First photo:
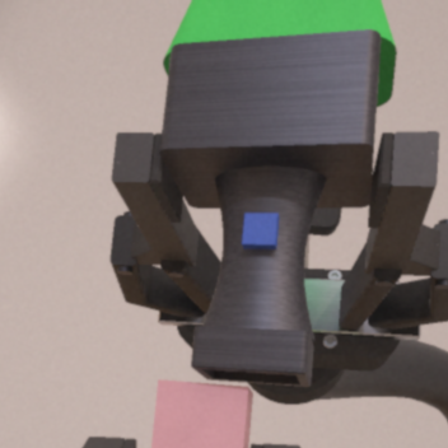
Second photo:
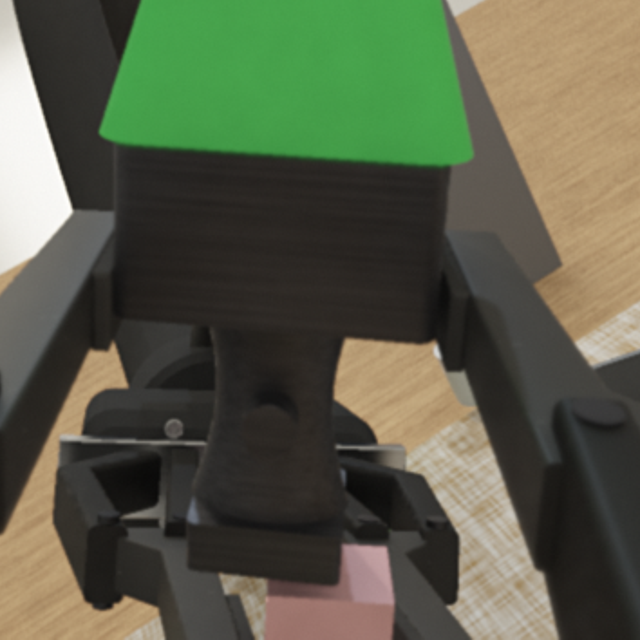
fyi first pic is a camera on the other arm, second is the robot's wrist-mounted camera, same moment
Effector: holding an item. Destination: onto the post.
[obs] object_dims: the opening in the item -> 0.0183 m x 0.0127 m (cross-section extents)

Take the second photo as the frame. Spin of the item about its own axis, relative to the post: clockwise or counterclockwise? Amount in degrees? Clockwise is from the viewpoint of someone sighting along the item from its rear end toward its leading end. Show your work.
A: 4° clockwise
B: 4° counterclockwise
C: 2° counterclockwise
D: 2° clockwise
Across its leading end, its midline runs from (194, 533) to (341, 549)
Matched to the post, that would run from (193, 536) to (341, 546)
So it's rolled about 4° clockwise
Answer: A

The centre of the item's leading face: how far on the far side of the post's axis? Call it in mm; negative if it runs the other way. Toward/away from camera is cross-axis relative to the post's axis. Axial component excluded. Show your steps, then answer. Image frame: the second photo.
The second photo: leading end at (267, 541), post at (328, 570)
The first photo: leading end at (252, 377), post at (207, 386)
Let g be the gap along the axis, d the offset away from the second photo's camera, and s the offset to the right in the second photo
s ≈ -9.4 mm
In the second photo it looks 3.0 mm out along the axis: 0.8 g + 0.6 d + 0.02 s = 3.0
In the first photo it looks 2.7 mm out along the axis: 1.0 g + 0.1 d - 0.02 s = 2.7
Solving: g = 2.3 mm, d = 2.3 mm
Answer: 2.3

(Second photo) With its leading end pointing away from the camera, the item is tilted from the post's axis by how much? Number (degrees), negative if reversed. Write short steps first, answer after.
Leading end at (267, 541)
50 mm back along its center line: (282, 227)
If it were straight, that would be at (283, 223)
The difference has a component of 3.7 px closer to the camera
At about 2.37 px/mm, that's 3.7 / 2.37 = 1.6 mm
Its rear end leans asin(1.6 / 50) = 2° that way, so its leading end points farther from the camera
Answer: 2
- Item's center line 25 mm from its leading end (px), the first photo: (262, 257)
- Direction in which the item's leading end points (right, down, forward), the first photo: [-0.11, 0.98, -0.15]
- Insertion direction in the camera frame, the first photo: [-0.10, 0.99, -0.12]
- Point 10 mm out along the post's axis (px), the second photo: (332, 510)
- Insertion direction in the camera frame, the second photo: [-0.04, 0.97, 0.22]
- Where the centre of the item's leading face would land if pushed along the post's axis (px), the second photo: (266, 554)
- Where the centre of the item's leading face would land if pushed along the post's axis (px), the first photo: (251, 388)

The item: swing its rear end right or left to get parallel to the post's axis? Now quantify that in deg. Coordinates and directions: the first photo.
0°

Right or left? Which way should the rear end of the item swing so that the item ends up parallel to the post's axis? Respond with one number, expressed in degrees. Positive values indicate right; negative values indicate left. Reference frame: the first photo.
0

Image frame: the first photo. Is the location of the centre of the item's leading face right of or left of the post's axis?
Right

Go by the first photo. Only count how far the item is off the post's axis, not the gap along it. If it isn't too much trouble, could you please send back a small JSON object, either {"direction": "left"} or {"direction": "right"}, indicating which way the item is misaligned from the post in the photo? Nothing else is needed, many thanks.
{"direction": "right"}
